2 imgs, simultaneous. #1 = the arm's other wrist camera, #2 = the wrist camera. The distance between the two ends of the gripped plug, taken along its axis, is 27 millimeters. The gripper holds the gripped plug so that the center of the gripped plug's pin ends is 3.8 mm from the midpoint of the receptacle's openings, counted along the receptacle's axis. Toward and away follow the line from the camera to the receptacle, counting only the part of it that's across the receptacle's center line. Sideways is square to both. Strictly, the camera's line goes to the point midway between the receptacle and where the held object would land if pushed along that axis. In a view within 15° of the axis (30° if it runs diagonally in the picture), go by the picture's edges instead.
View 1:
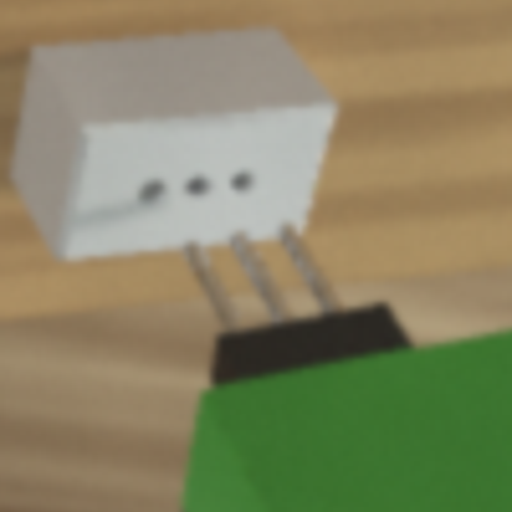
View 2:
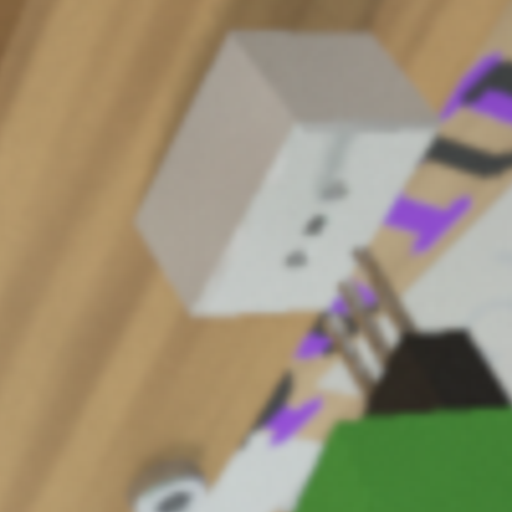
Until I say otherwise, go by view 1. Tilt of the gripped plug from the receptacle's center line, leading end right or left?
Right
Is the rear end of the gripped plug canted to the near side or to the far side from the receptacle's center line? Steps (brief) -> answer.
If it were straight, the gripped plug would be seen about 50° from end-on
It's seen about 55° from end-on
Its rear end leans 55 - 50 = 5° to the far side, so its leading end points to the near side
Answer: Far side
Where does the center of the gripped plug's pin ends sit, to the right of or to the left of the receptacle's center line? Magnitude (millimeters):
0.3 mm right
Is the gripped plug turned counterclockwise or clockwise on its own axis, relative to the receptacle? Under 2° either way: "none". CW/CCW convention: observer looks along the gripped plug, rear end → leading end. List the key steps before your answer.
Across its leading end, its midline runs from [182, 248] to [293, 227]
Matched to the receptacle, that would run from [183, 243] to [292, 232]
So it's rolled about 8° counterclockwise
Answer: Counterclockwise
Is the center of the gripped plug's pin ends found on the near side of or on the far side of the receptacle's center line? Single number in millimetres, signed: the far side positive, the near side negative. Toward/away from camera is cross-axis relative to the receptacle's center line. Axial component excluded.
0.6
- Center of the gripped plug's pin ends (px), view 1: [238, 238]
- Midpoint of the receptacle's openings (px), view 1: [197, 188]
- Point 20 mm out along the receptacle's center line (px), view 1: [390, 479]
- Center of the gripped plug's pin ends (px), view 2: [345, 285]
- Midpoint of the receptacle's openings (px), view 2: [317, 225]
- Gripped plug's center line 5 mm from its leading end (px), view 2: [388, 361]
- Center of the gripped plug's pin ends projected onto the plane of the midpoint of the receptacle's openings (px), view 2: [308, 233]
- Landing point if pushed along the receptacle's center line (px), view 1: [206, 191]
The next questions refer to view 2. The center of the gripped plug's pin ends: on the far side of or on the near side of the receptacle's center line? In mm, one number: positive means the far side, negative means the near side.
0.2
